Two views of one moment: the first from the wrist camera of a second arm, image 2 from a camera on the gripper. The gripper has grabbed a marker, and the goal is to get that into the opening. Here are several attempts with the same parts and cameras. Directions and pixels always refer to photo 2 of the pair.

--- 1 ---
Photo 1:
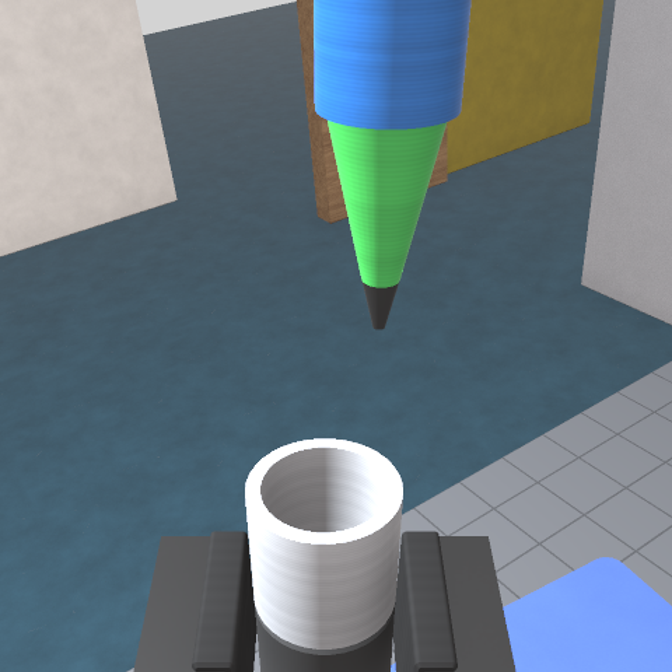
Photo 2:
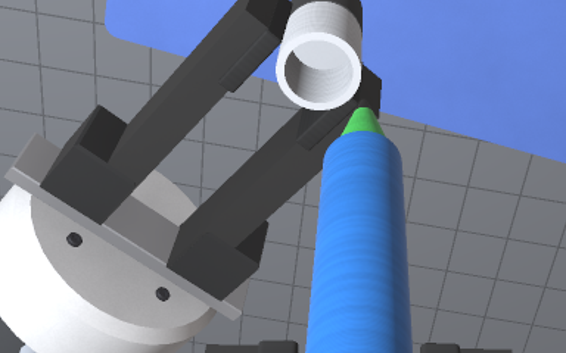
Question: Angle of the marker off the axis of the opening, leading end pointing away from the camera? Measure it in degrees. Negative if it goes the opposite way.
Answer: 0

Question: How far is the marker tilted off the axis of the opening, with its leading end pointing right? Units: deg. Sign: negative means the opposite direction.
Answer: 0
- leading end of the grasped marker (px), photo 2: (363, 102)
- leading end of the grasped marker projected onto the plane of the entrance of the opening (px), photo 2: (364, 65)
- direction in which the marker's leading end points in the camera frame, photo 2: [0.00, -0.56, 0.83]

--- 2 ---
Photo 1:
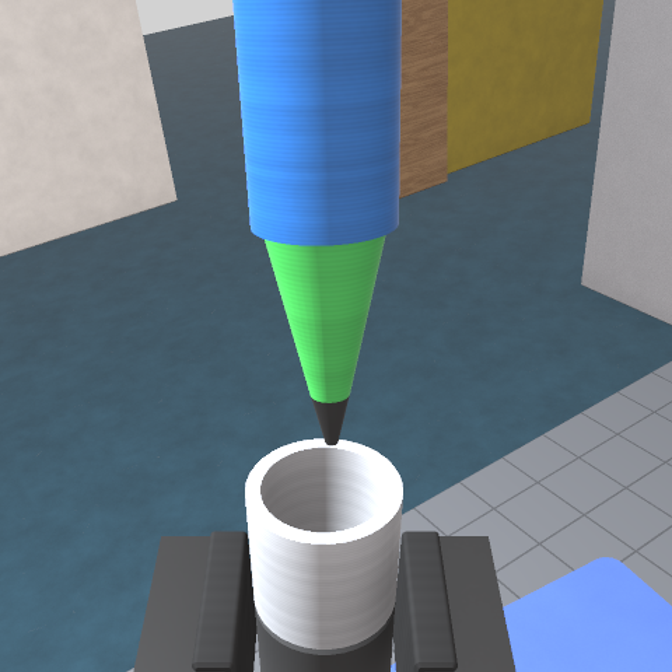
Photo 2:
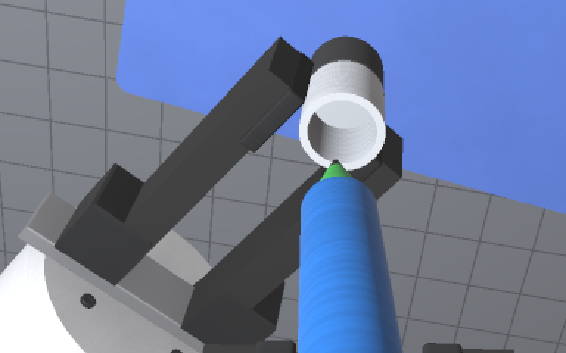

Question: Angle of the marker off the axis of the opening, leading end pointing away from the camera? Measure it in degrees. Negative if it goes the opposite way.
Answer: 7

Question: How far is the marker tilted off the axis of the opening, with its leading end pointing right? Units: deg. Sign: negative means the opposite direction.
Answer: -3
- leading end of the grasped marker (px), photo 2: (335, 162)
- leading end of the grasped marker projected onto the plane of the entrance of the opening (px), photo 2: (337, 143)
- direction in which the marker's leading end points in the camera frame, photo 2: [-0.07, -0.41, 0.91]

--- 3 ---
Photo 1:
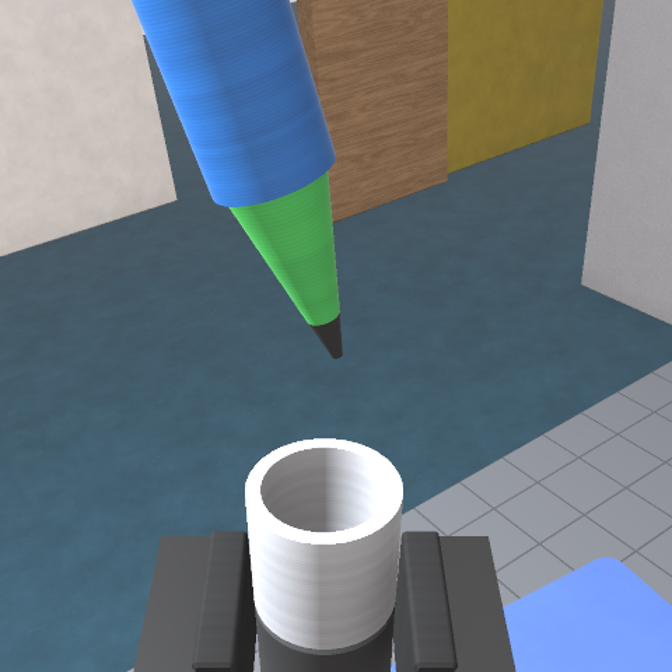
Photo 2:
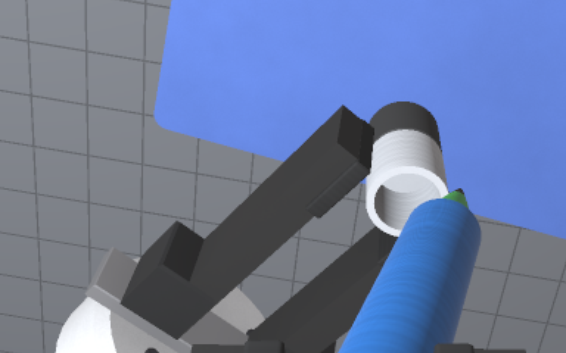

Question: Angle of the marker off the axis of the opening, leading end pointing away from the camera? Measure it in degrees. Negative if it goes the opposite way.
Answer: 12

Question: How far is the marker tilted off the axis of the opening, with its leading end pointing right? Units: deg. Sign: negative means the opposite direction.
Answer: 11
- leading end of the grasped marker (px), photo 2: (459, 191)
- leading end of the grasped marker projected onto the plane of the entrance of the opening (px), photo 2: (455, 168)
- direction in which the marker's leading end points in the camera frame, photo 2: [0.23, -0.34, 0.91]

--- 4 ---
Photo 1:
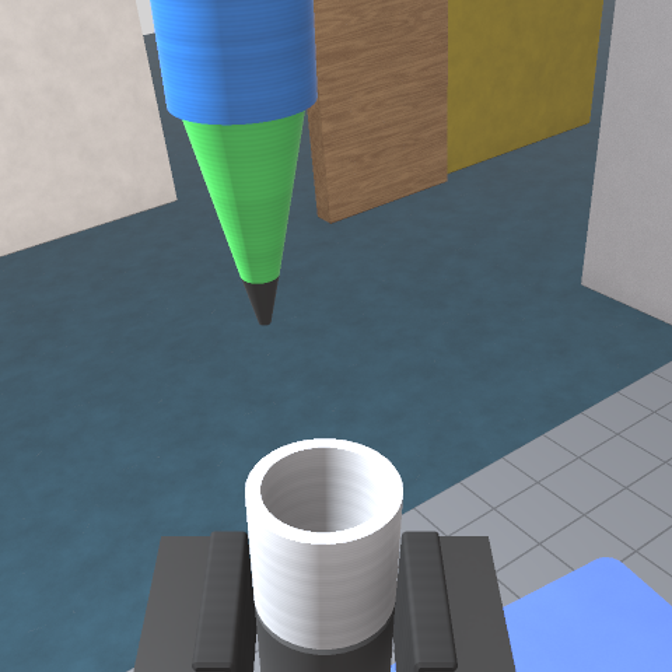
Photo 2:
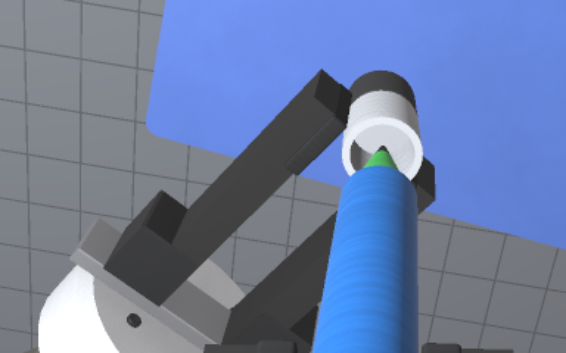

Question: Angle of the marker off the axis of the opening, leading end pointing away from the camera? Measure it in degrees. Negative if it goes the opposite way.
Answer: 0

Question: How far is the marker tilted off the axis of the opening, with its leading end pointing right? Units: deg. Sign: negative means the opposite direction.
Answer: 3
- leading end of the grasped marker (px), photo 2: (383, 148)
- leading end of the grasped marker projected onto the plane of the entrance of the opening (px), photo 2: (381, 116)
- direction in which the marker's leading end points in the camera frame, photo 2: [0.05, -0.45, 0.89]

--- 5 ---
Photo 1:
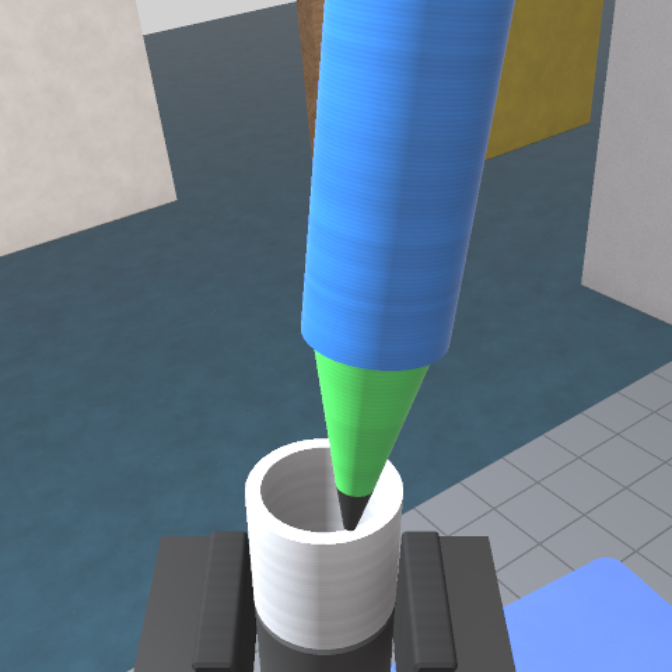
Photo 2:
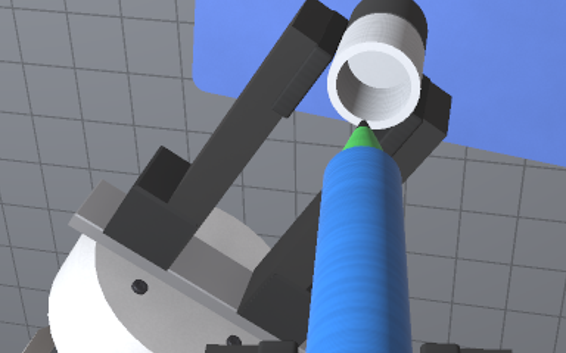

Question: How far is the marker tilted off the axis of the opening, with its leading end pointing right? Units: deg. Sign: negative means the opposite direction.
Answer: -6
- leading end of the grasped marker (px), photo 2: (363, 122)
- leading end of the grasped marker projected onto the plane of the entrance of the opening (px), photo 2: (363, 121)
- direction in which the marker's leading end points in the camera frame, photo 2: [0.00, -0.51, 0.86]

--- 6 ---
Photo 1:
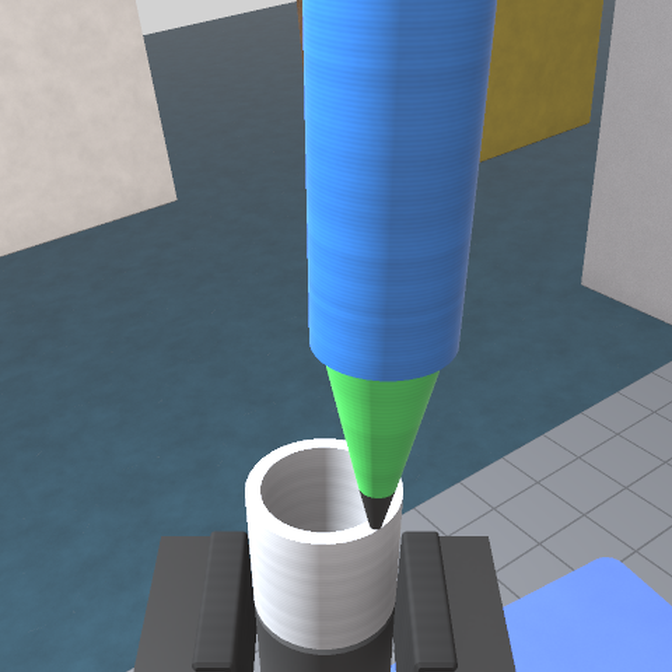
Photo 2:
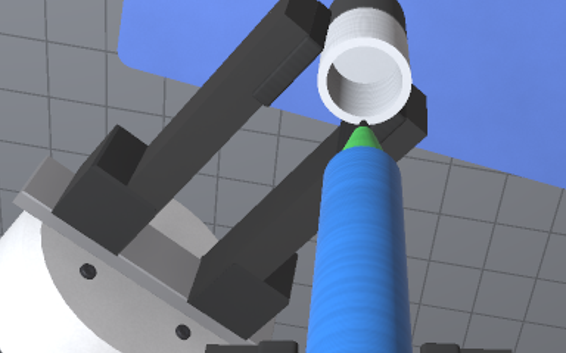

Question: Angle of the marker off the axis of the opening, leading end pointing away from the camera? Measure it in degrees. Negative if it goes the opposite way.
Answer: 0

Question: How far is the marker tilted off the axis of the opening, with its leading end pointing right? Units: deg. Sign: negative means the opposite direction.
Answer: 0
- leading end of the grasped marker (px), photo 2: (363, 122)
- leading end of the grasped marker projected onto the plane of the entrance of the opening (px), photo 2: (363, 122)
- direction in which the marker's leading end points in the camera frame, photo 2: [0.00, -0.51, 0.86]
